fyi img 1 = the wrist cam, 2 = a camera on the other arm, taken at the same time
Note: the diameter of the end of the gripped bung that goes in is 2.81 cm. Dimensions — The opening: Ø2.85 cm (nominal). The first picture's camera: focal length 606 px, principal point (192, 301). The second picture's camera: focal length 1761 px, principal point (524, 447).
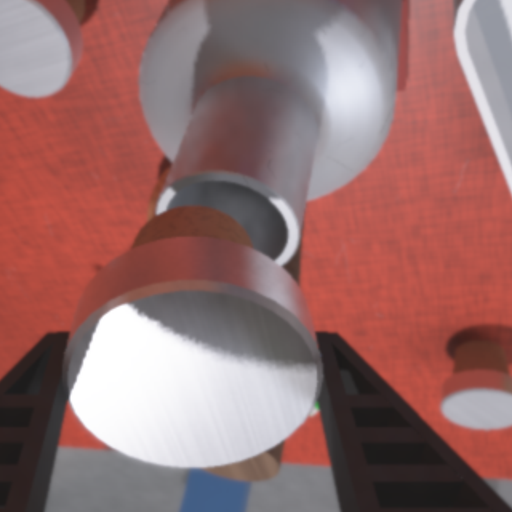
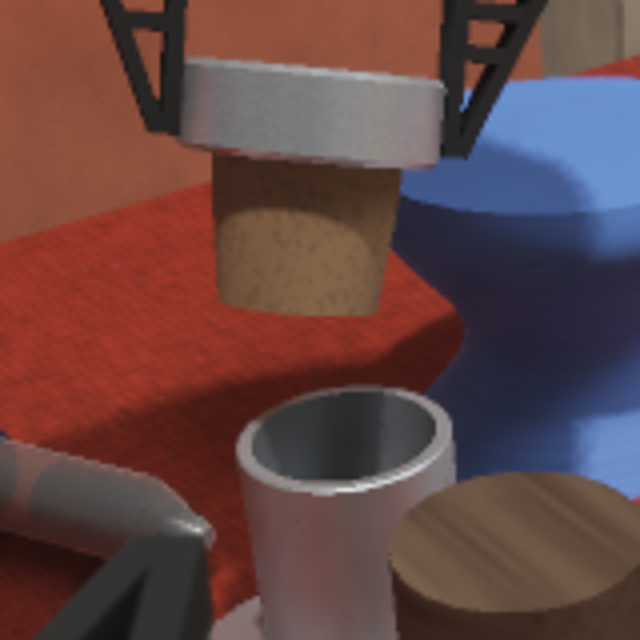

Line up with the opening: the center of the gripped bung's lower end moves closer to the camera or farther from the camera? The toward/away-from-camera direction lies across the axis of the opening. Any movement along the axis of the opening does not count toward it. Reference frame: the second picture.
closer
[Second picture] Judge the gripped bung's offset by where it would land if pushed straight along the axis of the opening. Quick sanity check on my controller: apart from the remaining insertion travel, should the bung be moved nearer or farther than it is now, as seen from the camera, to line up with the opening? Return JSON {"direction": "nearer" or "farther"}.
{"direction": "nearer"}
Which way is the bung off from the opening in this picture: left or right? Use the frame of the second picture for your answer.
left
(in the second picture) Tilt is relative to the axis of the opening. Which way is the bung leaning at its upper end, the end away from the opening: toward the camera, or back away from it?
Back away from it
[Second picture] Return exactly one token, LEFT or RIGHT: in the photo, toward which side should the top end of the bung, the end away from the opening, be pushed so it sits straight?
LEFT
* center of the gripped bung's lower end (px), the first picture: (192, 259)
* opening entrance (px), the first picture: (225, 229)
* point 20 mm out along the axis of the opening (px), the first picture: (206, 297)
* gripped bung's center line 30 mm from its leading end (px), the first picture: (192, 365)
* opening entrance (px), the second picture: (343, 435)
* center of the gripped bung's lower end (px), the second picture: (298, 304)
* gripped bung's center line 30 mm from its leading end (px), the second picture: (311, 104)
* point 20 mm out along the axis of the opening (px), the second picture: (328, 316)
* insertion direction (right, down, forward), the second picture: [0.06, 0.87, 0.49]
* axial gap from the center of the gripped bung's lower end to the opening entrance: 18.5 mm
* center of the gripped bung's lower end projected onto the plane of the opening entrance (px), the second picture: (312, 411)
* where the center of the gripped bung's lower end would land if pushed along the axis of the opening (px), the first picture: (212, 196)
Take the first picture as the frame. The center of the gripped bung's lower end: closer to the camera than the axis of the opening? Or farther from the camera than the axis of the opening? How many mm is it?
closer, 8.6 mm
